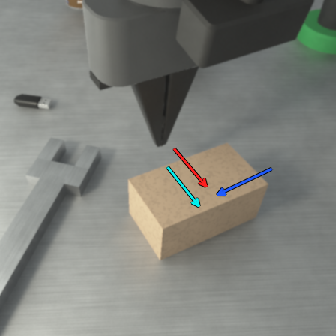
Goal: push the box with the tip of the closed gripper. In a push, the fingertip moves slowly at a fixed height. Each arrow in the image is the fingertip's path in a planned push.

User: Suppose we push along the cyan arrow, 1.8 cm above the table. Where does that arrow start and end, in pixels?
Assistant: From (168, 168) to (198, 205)

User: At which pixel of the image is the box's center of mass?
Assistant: (195, 199)

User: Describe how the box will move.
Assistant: It slides along with almost no turn.
